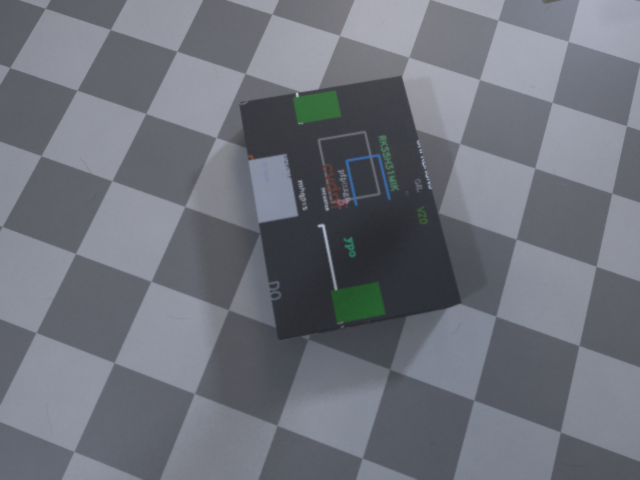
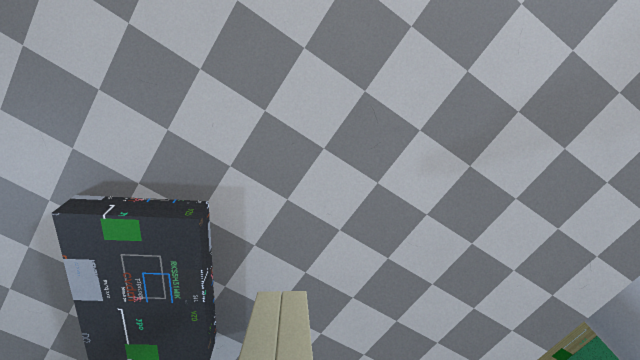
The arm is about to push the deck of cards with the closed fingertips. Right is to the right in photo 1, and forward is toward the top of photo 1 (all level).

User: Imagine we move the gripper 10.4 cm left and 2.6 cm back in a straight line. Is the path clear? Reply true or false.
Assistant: true
